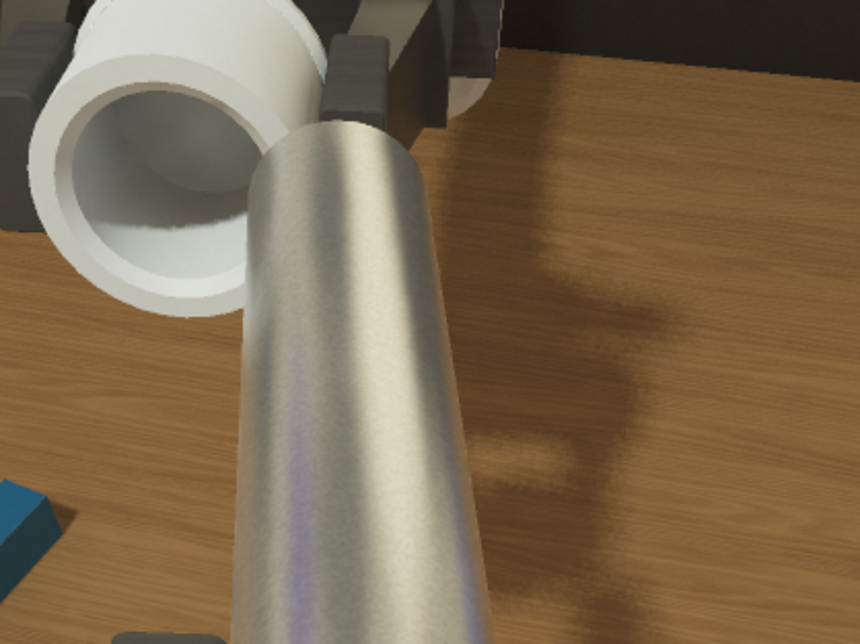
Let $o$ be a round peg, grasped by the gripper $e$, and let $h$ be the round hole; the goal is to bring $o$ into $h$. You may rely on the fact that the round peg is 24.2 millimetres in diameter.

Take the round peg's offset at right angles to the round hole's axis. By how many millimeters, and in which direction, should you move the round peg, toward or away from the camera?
10.4 mm away from the camera
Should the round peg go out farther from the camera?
Yes
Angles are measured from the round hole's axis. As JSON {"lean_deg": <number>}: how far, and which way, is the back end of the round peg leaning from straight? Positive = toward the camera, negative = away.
{"lean_deg": -3}
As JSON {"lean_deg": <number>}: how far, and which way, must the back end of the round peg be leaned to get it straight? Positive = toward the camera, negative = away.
{"lean_deg": 3}
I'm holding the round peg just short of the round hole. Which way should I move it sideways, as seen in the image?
Left.
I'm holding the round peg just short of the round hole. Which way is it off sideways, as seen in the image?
Right.
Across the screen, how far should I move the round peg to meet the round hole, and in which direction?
22.4 mm to the left
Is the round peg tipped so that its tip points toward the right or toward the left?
Its tip points toward the left.
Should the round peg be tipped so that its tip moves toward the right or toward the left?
Its tip should move toward the right.
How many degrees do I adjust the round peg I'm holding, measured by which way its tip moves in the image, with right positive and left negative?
6°
